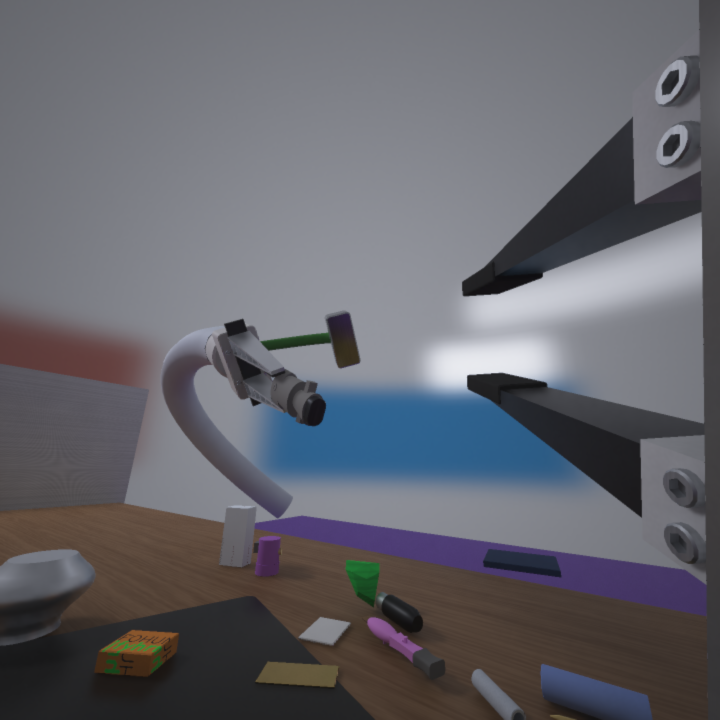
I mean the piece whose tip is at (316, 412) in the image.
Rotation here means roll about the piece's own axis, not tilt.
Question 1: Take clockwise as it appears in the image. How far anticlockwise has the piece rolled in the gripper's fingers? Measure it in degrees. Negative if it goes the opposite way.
-32
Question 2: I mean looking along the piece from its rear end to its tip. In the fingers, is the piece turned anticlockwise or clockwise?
Anticlockwise
